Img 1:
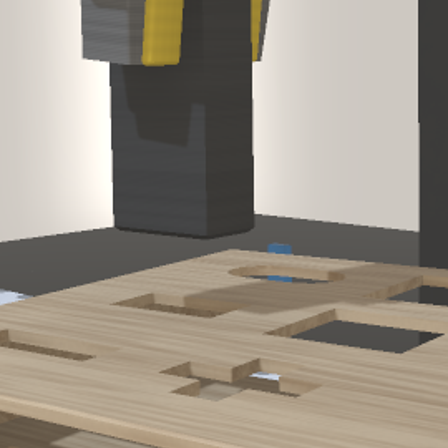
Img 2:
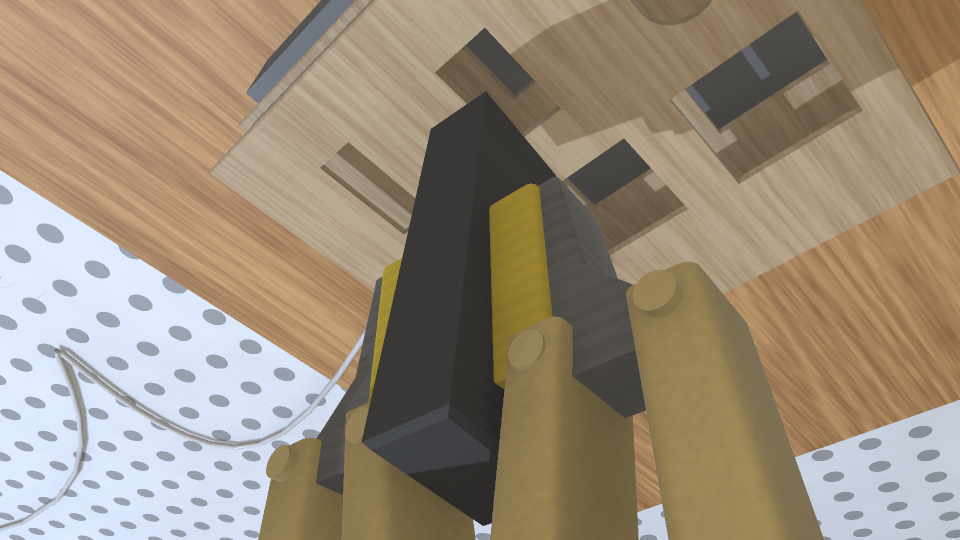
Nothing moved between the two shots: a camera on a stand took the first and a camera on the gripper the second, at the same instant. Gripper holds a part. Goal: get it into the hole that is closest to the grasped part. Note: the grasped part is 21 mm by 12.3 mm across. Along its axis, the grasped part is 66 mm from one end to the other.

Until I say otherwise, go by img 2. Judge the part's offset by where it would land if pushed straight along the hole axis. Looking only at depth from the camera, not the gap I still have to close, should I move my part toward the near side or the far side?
Toward the near side.
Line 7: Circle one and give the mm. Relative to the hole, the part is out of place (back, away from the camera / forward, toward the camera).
Back, away from the camera, 4.5 mm
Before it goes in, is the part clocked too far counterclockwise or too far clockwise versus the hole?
clockwise
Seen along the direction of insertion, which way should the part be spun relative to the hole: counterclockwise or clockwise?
It should be spun counterclockwise.
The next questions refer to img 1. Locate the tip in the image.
[183, 231]
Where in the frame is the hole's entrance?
[180, 304]
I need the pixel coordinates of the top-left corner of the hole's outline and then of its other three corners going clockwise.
[109, 304], [153, 292], [252, 305], [210, 318]
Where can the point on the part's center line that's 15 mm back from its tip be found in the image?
[181, 143]
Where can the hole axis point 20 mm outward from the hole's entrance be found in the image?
[177, 190]
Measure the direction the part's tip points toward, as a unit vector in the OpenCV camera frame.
[0.03, 1.00, 0.09]
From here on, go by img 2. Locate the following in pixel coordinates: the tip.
[494, 150]
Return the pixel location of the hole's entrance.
[499, 90]
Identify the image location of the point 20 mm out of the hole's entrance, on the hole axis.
[493, 148]
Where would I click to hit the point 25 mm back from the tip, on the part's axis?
[487, 239]
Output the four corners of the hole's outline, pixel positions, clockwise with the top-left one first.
[434, 72], [484, 27], [561, 108], [511, 146]
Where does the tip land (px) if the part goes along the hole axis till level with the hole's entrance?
[498, 112]
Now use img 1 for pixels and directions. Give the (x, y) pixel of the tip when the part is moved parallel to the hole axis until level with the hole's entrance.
[184, 309]
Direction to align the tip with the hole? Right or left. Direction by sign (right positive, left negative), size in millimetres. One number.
-0.8
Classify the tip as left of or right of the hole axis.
Right
